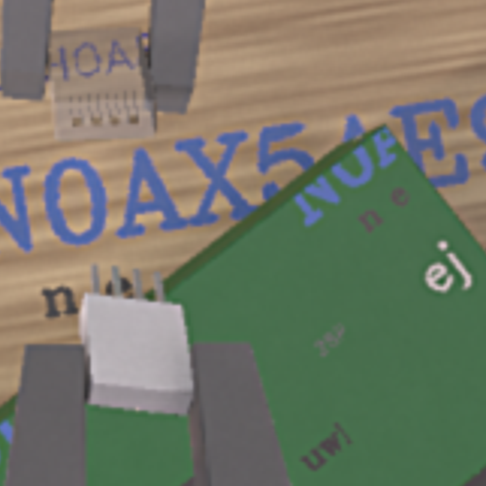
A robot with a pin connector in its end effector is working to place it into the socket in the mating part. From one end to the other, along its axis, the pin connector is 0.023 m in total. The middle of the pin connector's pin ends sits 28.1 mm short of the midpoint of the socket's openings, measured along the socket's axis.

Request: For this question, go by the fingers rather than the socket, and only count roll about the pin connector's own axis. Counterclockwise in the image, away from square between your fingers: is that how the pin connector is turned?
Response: No

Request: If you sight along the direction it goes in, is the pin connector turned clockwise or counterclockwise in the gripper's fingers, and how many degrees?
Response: Clockwise, 11 degrees

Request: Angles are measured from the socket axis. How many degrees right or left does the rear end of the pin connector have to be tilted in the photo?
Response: 2° right.

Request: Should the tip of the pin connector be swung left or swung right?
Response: It should be swung left.

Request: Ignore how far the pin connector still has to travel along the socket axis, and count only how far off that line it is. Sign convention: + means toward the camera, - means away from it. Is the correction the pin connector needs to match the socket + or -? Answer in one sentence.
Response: The correction is +.

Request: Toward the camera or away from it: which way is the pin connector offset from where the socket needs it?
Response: Away

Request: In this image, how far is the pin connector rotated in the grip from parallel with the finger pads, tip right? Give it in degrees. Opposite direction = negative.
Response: -2

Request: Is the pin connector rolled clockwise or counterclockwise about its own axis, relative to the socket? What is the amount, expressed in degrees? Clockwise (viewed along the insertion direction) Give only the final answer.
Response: Clockwise, 11°

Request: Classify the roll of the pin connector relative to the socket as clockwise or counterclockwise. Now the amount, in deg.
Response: Clockwise, 11°

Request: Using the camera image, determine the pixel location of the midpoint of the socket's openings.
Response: [106, 121]

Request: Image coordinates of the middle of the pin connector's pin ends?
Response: [125, 270]

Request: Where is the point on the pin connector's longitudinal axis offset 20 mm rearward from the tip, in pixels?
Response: [138, 381]

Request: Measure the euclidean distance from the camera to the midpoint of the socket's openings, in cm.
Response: 19.0 cm

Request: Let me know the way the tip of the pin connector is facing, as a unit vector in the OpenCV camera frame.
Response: [-0.03, -0.50, 0.86]

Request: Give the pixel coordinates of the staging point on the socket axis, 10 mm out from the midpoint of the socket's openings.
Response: [112, 158]

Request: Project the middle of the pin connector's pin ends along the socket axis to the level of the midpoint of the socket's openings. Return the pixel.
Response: [105, 152]

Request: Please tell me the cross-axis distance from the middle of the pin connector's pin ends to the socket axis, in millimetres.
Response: 4.8 mm
